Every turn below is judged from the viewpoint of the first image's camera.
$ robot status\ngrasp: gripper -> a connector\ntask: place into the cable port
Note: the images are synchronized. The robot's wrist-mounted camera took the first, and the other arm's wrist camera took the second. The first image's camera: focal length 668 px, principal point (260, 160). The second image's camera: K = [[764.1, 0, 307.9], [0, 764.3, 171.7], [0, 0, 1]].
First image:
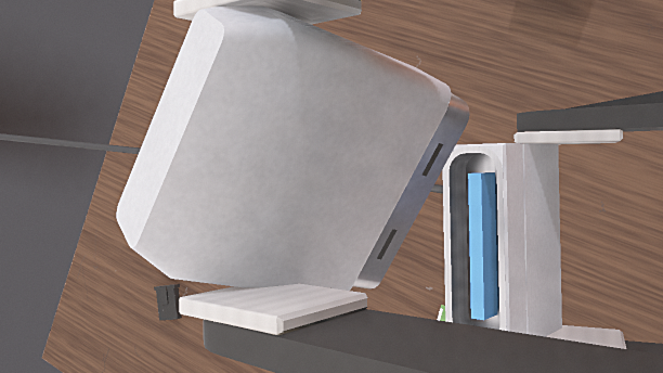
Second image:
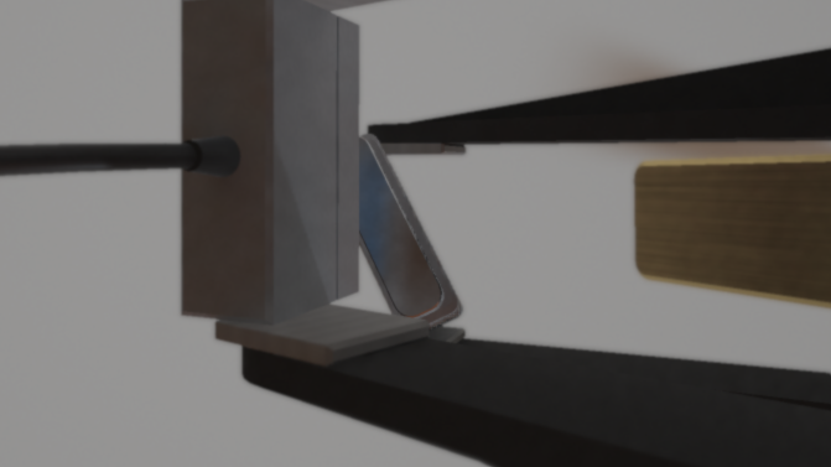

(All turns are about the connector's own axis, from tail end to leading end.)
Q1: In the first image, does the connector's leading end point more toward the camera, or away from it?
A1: away

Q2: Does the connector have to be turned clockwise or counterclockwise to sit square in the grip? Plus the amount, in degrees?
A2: counterclockwise, 27.5 deg
